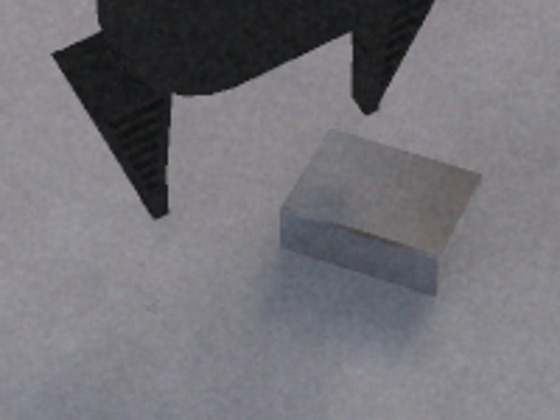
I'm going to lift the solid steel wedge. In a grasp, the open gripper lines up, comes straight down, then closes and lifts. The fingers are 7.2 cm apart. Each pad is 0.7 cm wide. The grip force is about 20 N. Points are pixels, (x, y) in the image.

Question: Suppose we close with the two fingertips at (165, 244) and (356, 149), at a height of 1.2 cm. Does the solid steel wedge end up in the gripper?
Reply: No.
